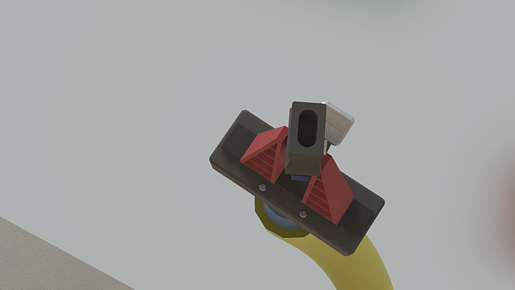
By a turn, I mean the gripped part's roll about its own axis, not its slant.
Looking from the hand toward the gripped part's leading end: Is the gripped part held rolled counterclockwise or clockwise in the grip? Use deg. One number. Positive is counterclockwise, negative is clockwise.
-29
